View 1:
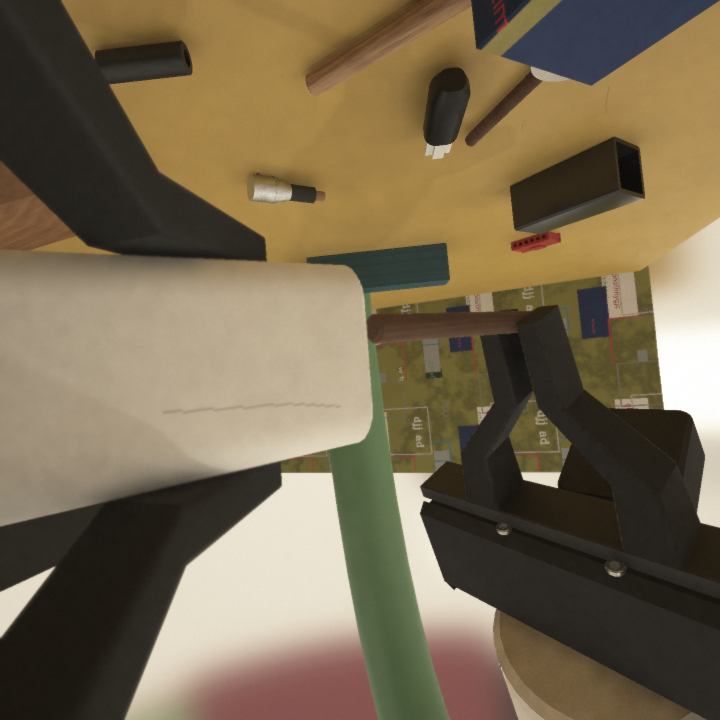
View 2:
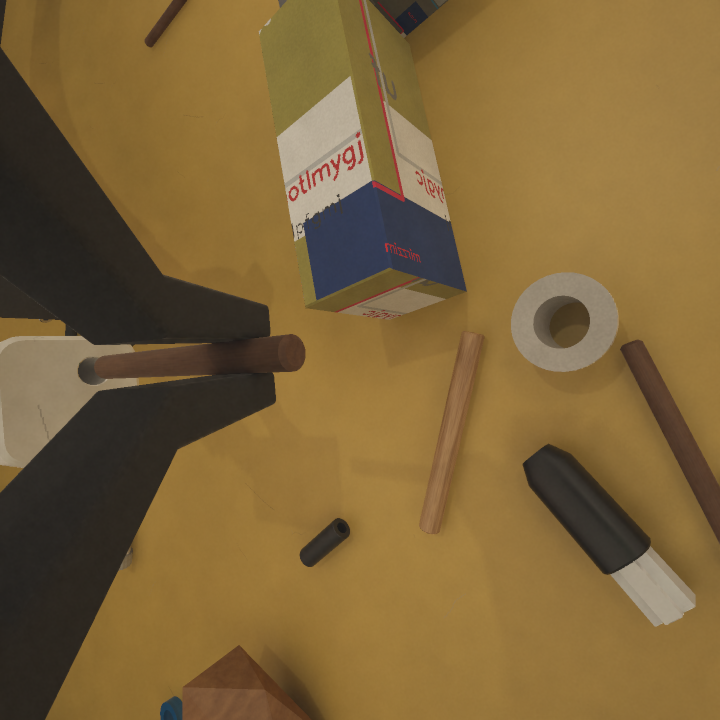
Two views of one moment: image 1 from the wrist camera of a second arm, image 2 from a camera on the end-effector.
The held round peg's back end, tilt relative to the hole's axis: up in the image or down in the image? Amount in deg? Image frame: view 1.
0 deg
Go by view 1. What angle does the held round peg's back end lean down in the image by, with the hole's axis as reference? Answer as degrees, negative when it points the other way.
0
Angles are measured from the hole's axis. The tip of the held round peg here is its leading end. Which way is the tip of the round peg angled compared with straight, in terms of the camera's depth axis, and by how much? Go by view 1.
Toward the camera, 4°
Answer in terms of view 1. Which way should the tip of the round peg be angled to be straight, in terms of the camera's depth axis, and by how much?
Away from the camera, 4°
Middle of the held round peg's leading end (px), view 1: (371, 328)
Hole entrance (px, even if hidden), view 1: (341, 331)
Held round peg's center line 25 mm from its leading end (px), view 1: (453, 324)
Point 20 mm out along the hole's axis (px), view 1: (419, 326)
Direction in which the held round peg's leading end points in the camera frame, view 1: [-0.78, 0.08, -0.62]
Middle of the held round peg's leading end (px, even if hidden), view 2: (105, 367)
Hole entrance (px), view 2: (94, 370)
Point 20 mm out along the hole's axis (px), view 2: (130, 362)
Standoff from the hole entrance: 6.8 mm
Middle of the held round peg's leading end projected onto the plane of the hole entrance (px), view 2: (94, 369)
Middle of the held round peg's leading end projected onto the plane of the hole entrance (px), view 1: (342, 330)
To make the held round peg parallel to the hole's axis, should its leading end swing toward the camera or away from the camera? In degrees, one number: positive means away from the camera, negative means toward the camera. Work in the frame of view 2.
-1
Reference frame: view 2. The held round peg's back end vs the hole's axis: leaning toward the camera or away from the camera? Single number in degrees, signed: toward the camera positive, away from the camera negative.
1
